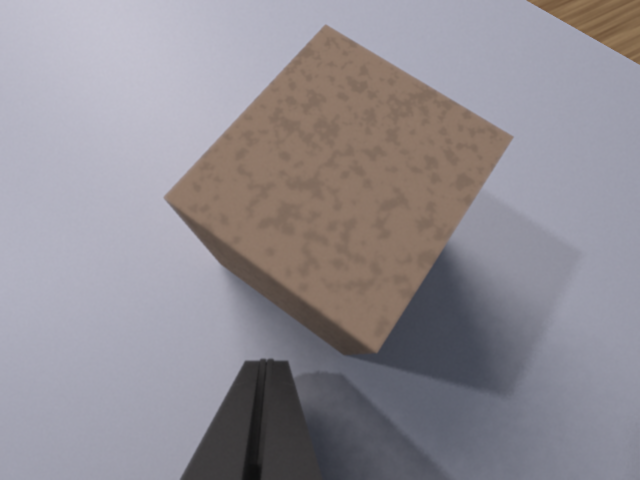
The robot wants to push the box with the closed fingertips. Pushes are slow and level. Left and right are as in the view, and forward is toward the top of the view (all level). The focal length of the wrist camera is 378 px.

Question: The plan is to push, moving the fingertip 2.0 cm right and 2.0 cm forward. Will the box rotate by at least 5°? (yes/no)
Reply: yes
